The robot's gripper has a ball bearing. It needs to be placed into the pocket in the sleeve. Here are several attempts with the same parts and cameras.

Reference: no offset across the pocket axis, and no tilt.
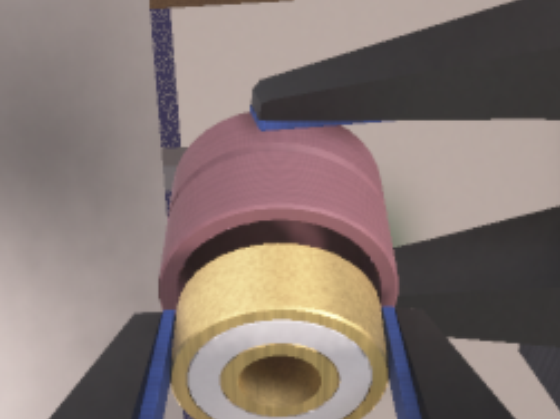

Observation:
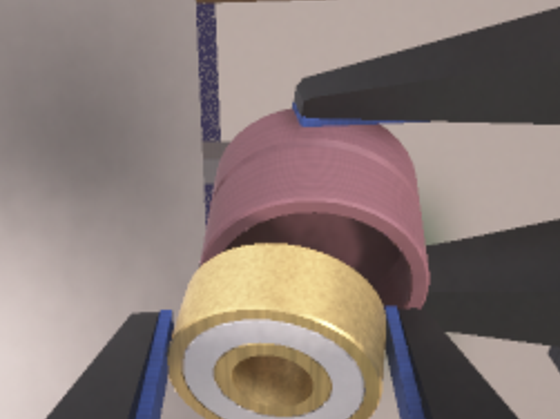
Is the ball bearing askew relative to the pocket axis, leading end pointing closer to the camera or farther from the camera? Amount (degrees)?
0°
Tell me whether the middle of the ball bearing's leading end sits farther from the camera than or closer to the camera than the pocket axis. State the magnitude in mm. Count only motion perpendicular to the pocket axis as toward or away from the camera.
closer, 2.3 mm
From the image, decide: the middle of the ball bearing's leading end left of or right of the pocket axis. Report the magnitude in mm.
left, 3.9 mm
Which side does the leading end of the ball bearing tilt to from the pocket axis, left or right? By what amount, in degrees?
right, 6°

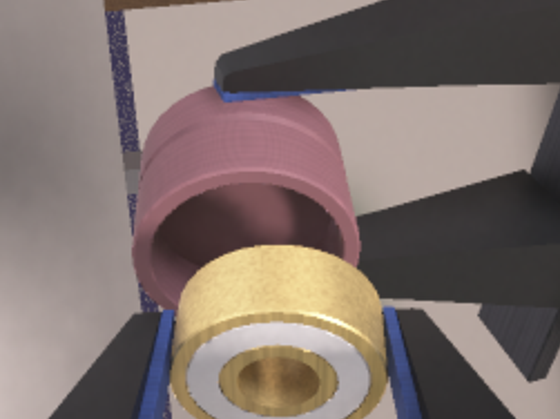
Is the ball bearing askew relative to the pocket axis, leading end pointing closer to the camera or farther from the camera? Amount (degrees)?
closer, 1°
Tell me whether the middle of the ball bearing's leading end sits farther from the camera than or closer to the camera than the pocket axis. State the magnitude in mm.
0.0 mm
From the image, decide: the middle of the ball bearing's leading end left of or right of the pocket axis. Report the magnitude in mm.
right, 4.0 mm
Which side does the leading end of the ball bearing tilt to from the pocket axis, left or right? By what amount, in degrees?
right, 5°

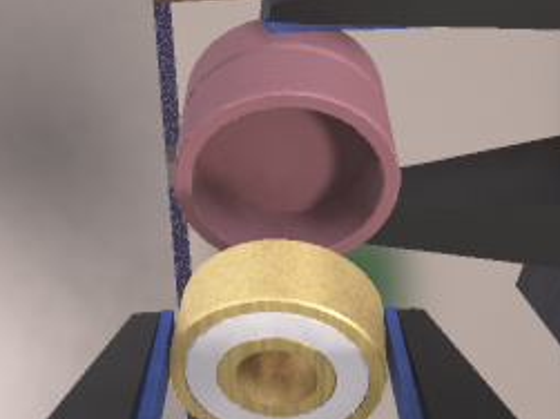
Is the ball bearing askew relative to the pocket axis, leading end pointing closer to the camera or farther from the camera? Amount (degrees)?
farther, 3°
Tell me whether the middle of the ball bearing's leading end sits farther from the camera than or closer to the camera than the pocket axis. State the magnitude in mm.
farther, 7.9 mm
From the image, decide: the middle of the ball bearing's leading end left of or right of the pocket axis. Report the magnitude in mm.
left, 1.1 mm
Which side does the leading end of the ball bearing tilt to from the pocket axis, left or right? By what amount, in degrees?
right, 5°

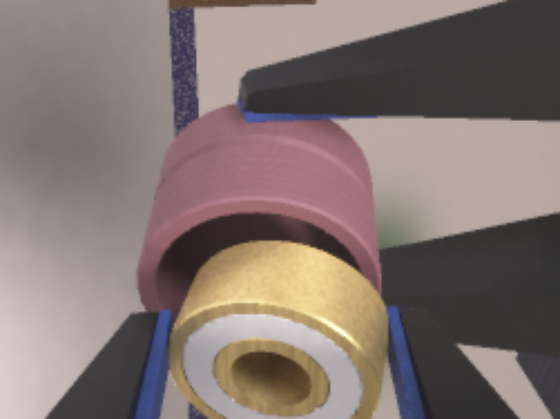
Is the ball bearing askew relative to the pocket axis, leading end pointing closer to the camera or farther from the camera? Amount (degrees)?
farther, 1°
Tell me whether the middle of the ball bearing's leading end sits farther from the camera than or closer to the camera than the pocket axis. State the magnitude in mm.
farther, 1.9 mm
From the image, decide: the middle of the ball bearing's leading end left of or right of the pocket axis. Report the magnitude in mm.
right, 4.1 mm
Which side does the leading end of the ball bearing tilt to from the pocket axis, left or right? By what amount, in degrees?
right, 11°

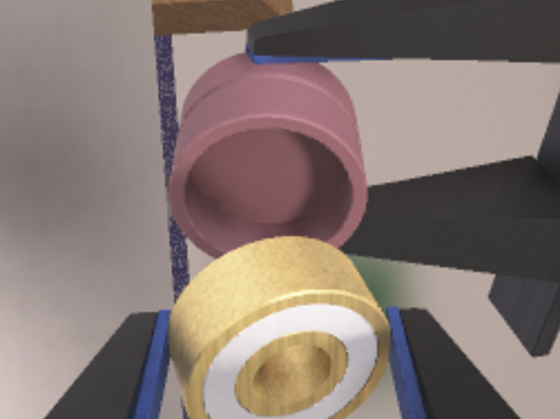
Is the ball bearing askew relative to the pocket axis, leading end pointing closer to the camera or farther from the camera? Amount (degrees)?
farther, 2°
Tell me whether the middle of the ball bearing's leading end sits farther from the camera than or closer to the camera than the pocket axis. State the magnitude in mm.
closer, 3.1 mm
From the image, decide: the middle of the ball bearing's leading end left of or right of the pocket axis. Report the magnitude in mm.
left, 0.1 mm
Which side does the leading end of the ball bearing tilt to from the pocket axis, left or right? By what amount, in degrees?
left, 17°
